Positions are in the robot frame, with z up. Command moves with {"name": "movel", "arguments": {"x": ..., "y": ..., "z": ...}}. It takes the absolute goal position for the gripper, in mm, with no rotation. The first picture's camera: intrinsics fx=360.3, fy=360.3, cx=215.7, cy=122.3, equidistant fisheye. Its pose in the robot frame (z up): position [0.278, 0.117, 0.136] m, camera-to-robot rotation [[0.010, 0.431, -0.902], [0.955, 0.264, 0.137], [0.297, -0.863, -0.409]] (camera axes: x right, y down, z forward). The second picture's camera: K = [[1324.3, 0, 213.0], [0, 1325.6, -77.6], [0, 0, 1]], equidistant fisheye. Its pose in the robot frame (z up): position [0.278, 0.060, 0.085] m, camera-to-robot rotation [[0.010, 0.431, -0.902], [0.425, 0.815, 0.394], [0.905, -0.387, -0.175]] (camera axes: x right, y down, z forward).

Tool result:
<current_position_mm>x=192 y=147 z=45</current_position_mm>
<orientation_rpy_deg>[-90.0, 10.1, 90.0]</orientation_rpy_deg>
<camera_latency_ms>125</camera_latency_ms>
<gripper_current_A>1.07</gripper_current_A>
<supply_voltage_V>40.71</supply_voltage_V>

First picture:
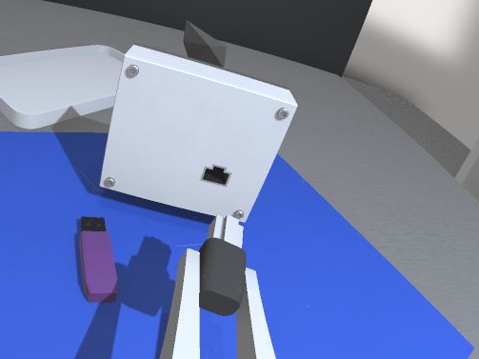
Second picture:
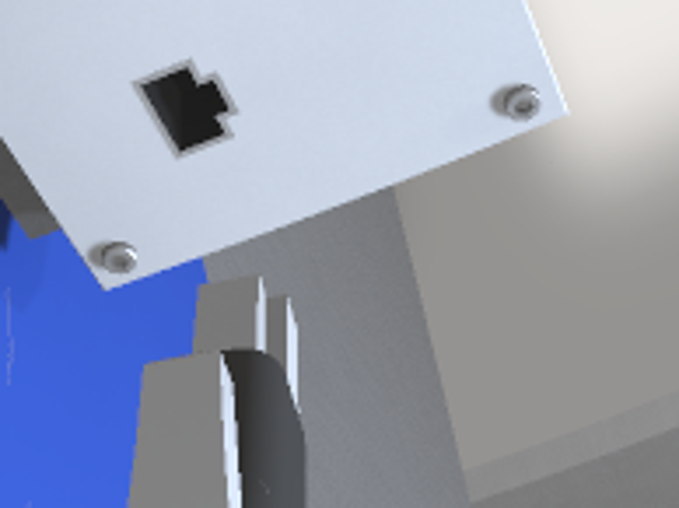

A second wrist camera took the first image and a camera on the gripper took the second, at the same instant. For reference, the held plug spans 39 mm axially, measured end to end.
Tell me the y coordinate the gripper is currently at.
147

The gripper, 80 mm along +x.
{"name": "movel", "arguments": {"x": 272, "y": 147, "z": 45}}

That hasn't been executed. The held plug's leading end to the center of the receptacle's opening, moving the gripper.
{"name": "movel", "arguments": {"x": 149, "y": 145, "z": 38}}
